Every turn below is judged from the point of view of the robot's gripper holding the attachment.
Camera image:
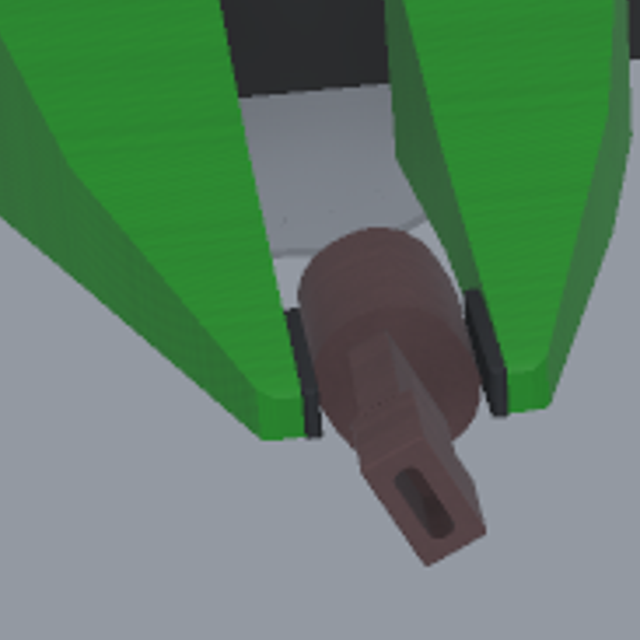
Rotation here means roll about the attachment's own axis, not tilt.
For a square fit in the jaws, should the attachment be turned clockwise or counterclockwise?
Counterclockwise
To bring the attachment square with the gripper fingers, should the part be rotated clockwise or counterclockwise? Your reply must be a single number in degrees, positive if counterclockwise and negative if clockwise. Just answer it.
26
